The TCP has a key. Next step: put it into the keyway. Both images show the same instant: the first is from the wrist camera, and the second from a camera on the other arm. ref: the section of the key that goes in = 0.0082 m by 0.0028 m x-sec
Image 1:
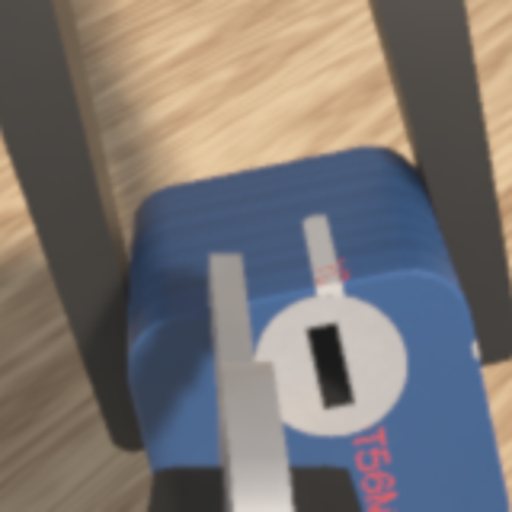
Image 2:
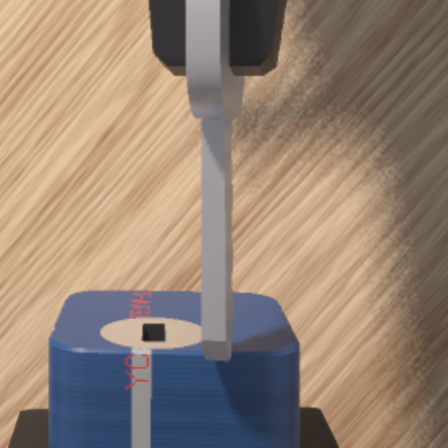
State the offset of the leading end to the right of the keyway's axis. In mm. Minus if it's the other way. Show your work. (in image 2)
Leading end at (218, 357), keyway at (153, 332)
Gap along the axis ≈ 0.2 mm
Pushed straight in, it lands at (218, 359)
Its miss has a component of 64.5 px right
Scale that way ≈ 7.95 px/mm
Offset = 64.5 / 7.95 = 8.1 mm
=> 8.1
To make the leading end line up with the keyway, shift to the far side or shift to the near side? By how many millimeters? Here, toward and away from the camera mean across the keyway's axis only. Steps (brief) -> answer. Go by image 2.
Image 2: leading end at (218, 357), keyway at (153, 332)
Image 1: leading end at (224, 279), keyway at (330, 365)
Let g be the gap along the axis, d the offset away from image 2's camera, and s the offset to the right in image 2
s ≈ 8.1 mm
In image 2 it looks -2.8 mm out along the axis: 0.96 g + 0.28 d - 0.01 s = -2.8
In image 1 it looks -9.0 mm out along the axis: 0.49 g + 0.87 d = -9.0
Solving: g = 0.2 mm, d = -10.5 mm
=> 10.5 mm to the far side
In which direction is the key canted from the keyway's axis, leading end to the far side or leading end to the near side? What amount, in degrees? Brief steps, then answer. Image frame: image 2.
If it were straight, the key would be seen about 72° from end-on
It's seen about 75° from end-on
Its tail end leans 75 - 72 = 3° to the far side, so its leading end points to the near side
=> 3 deg to the near side
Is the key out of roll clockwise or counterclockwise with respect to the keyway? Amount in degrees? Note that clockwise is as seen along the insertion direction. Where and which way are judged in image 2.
12 deg clockwise
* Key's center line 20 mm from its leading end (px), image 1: (237, 401)
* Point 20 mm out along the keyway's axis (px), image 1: (354, 488)
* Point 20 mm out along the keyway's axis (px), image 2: (154, 181)
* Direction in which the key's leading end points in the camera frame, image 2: [0.00, 1.00, -0.05]
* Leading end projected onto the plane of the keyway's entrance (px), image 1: (224, 278)
